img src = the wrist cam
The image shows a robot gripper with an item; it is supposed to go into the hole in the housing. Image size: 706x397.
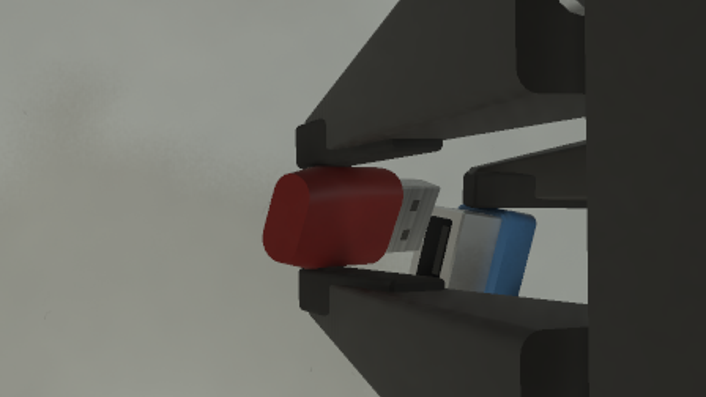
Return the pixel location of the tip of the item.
(420, 215)
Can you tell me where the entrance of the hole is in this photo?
(433, 249)
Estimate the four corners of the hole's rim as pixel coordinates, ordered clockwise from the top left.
(429, 214), (453, 219), (437, 283), (415, 277)
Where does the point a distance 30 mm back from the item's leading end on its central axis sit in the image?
(298, 218)
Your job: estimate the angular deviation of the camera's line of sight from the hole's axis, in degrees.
34 degrees
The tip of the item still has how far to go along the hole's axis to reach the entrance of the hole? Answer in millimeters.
15 mm
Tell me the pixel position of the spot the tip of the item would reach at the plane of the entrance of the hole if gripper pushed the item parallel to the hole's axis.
(467, 221)
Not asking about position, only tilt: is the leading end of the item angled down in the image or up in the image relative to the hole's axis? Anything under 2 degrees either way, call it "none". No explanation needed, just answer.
Up
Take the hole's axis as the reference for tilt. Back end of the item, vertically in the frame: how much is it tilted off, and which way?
6°, down
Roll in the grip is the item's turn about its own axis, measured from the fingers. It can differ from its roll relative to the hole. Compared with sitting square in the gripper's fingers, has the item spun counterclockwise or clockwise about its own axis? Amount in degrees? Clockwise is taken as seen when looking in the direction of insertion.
Clockwise, 22 degrees
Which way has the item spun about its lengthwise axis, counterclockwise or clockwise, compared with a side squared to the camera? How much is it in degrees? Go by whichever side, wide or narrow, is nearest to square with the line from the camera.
Clockwise, 22 degrees
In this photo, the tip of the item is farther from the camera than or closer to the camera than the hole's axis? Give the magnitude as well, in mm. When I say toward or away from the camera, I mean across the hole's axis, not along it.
Closer, 6 mm
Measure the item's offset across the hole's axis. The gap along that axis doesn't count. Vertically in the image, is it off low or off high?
High
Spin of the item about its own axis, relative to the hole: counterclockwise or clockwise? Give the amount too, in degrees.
Clockwise, 10 degrees
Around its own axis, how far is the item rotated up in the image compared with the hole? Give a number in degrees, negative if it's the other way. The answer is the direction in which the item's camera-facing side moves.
-10
